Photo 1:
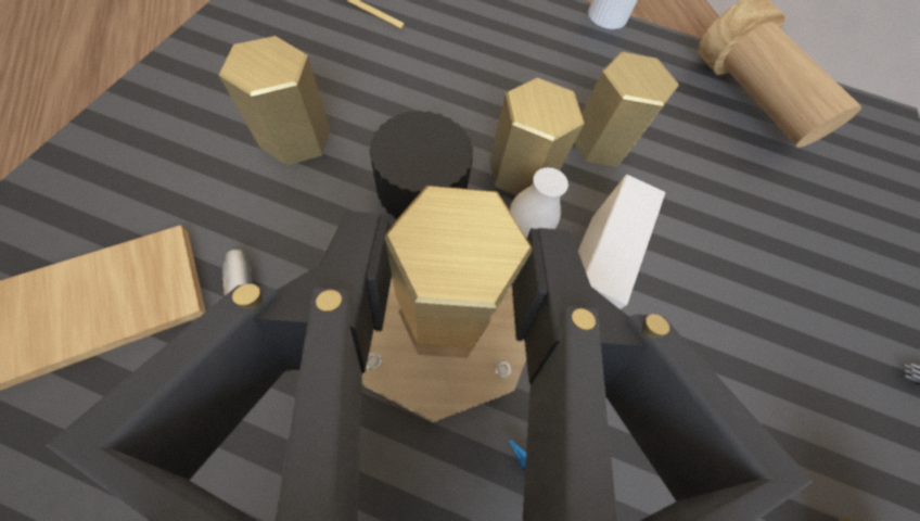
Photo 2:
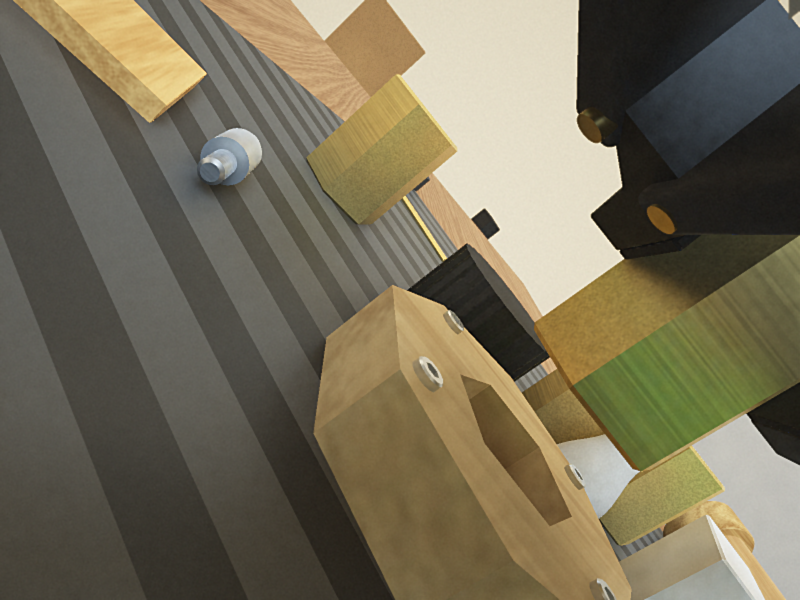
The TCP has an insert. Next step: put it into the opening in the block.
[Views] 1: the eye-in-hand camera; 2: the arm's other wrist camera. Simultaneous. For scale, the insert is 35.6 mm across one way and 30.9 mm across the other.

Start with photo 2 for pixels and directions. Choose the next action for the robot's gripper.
It's lined up and straight, so slide it straight in.
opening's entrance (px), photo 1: (445, 315)
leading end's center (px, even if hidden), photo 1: (448, 301)
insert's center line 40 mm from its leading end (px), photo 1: (458, 249)
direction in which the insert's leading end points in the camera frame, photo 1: [-0.09, 0.42, 0.90]
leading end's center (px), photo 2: (588, 398)
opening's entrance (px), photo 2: (515, 445)
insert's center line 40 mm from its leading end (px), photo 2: (786, 270)
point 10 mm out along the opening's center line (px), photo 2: (558, 418)
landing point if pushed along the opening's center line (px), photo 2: (515, 445)
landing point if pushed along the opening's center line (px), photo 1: (445, 315)
